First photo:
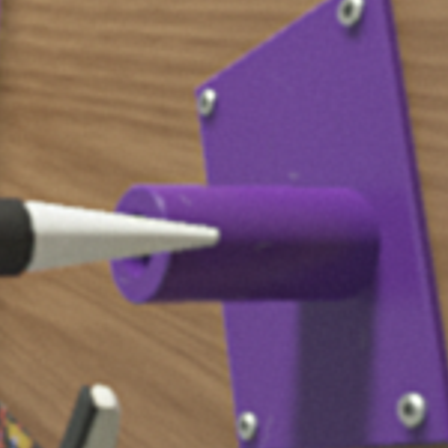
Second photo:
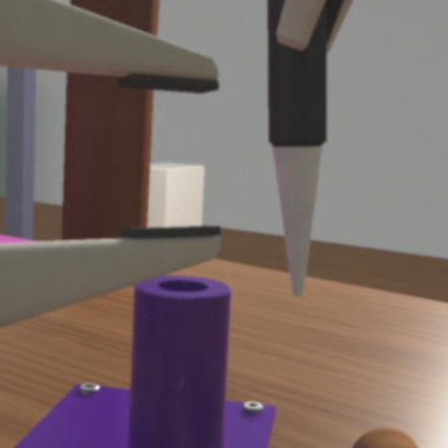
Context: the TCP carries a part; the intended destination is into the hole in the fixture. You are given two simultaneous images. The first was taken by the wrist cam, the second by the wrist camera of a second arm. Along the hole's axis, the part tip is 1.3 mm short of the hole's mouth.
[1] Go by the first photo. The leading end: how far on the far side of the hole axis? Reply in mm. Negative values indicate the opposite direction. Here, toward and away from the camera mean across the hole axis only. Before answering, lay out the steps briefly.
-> The first photo: leading end at (213, 237), hole at (136, 244)
The second photo: leading end at (297, 295), hole at (182, 285)
Let g be the gap along the axis, d the offset away from the first photo's camera, and s the offset downward in the first photo
s ≈ -1.2 mm
In the first photo it looks -10.7 mm out along the axis: 0.87 g + 0.5 d = -10.7
In the second photo it looks 22.2 mm across the axis (right is positive): -0.91 d - 0.42 s = 22.2
Solving: g = 1.4 mm, d = -23.8 mm
Answer: -23.8
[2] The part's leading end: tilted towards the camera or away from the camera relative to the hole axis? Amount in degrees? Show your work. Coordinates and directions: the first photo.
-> If it were straight, the part would be seen about 56° from end-on
It's seen about 60° from end-on
Its back end leans 60 - 56 = 4° away from the camera, so its leading end points towards the camera
Answer: 4° towards
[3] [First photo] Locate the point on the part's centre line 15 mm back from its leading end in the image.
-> (115, 237)
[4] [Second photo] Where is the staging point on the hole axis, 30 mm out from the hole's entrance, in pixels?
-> (189, 137)
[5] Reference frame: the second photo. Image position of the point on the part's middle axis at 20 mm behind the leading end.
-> (297, 191)
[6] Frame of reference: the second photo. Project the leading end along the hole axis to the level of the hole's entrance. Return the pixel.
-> (297, 301)
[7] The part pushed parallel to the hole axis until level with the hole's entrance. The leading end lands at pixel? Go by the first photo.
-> (221, 237)
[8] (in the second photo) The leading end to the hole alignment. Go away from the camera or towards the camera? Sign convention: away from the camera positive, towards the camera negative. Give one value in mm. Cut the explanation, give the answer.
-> 7.3
